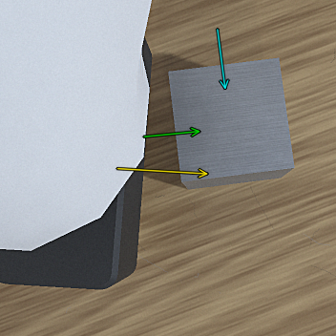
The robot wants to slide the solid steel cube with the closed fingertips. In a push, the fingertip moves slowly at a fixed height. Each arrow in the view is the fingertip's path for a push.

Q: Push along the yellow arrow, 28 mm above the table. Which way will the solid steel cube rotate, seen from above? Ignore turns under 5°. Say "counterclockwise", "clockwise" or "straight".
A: counterclockwise
